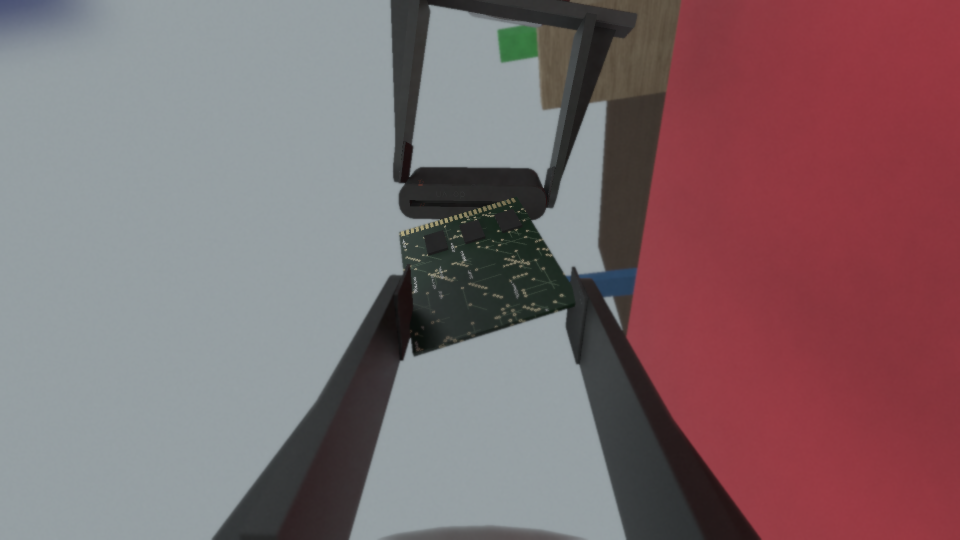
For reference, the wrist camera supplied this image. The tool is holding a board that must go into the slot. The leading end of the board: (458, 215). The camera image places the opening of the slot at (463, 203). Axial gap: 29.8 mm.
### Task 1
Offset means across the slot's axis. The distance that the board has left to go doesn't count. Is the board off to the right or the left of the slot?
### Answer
It's off to the left.
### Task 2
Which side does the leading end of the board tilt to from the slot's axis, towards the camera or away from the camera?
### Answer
towards
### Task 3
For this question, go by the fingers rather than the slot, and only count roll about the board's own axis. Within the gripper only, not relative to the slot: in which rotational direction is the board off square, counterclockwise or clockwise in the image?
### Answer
Counterclockwise
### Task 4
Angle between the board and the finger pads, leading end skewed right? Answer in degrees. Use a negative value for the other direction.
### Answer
-13
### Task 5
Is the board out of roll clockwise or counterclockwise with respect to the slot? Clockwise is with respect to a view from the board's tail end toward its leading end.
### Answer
counterclockwise
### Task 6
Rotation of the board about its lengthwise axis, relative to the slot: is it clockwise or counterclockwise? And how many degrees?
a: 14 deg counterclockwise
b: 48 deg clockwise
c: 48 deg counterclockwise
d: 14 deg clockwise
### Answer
a
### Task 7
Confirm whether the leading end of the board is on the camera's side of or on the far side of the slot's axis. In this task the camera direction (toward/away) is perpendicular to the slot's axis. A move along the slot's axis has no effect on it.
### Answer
camera's side
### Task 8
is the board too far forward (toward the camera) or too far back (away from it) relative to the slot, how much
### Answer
too far forward, 3.9 mm
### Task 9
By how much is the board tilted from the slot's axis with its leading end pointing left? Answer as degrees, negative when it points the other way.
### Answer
15
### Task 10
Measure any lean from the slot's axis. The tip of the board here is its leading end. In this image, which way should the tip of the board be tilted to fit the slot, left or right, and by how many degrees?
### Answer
Right, 15 degrees
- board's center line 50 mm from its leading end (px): (485, 292)
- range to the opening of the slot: 20.3 cm
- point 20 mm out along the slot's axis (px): (460, 217)
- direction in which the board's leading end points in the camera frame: [-0.21, -0.58, 0.79]
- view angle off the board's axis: 30 deg
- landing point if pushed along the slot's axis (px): (462, 195)
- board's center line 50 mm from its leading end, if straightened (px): (446, 268)
